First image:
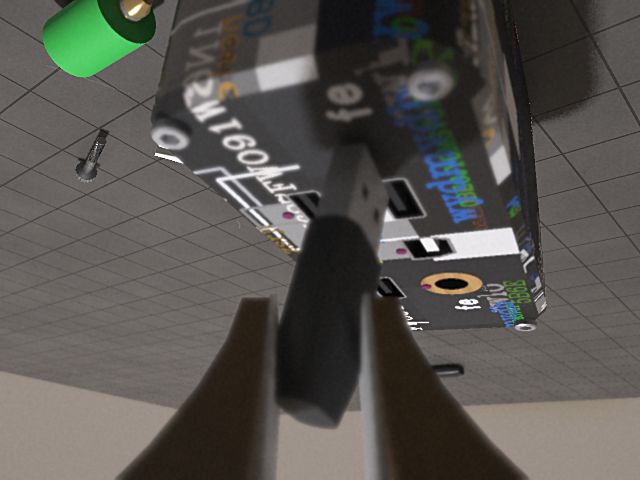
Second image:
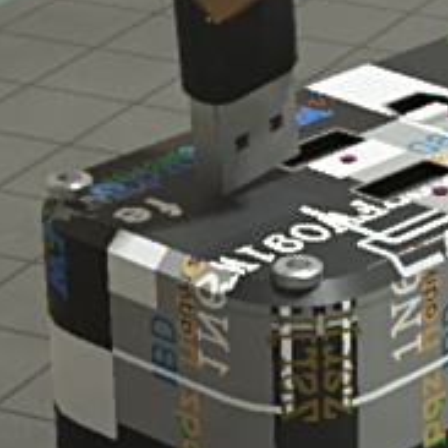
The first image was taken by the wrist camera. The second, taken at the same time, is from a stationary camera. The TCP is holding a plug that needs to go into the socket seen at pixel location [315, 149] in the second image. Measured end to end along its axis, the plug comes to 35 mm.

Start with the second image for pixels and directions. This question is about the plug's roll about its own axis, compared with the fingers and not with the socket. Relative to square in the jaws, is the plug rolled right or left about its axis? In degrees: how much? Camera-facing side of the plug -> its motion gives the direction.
21° right
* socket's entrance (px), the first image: (399, 200)
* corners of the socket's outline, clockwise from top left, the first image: (371, 183), (403, 178), (424, 215), (395, 219)
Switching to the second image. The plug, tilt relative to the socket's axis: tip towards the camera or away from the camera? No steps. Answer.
away
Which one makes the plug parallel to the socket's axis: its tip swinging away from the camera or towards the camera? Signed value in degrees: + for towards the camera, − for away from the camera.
10
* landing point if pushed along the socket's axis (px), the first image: (363, 161)
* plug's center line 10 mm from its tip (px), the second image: (242, 92)
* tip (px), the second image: (248, 169)
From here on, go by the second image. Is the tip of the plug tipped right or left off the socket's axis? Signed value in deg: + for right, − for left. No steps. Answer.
2
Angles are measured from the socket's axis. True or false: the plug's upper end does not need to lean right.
false
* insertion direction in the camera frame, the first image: [0.08, -0.91, 0.41]
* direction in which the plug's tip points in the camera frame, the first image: [0.22, -0.84, 0.49]
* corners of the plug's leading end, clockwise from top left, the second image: (195, 184), (273, 140), (300, 154), (223, 198)
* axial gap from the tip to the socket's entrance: 2 mm
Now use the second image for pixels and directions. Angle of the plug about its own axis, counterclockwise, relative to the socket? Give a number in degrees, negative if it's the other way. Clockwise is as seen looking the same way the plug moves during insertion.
-1
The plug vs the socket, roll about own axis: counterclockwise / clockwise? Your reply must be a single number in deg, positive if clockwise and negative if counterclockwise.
1
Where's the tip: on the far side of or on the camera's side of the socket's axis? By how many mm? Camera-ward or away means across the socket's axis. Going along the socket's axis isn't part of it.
10 mm to the camera's side
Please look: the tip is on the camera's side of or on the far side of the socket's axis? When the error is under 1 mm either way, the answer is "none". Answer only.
camera's side
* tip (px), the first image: (363, 171)
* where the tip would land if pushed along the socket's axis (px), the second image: (249, 182)
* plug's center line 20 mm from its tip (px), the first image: (333, 297)
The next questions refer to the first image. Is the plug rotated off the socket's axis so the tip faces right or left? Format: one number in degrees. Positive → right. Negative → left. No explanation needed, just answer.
8
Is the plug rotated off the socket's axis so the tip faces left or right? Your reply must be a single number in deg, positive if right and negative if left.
8
